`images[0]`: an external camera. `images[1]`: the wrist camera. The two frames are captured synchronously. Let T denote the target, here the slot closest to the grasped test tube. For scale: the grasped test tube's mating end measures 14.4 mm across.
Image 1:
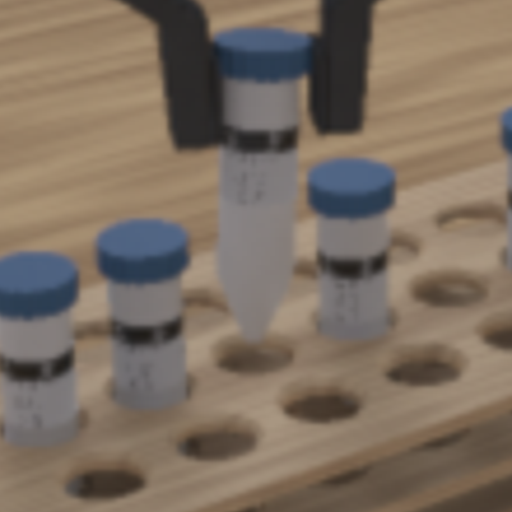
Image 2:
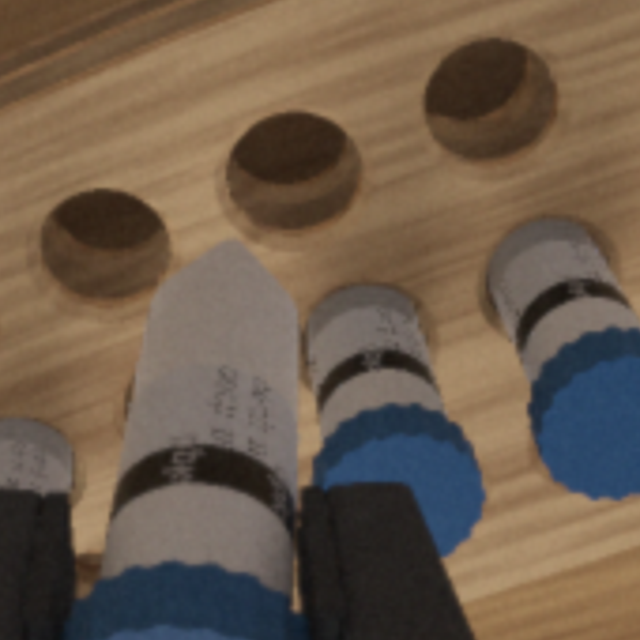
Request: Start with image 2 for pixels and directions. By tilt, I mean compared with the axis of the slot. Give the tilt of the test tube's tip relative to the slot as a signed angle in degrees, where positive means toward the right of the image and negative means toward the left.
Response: +5°
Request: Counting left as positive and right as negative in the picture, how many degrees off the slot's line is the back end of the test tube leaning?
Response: 5°
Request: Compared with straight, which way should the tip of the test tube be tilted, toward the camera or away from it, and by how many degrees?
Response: Away from the camera, 5°
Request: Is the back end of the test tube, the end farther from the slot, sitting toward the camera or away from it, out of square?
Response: Away from it
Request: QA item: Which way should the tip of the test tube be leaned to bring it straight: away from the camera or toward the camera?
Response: The tip should be leaned 5° away from the camera.
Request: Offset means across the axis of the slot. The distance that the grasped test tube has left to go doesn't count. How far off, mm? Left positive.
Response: 7.9 mm
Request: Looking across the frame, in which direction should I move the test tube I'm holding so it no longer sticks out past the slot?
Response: To the right.
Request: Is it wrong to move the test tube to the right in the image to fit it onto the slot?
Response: No
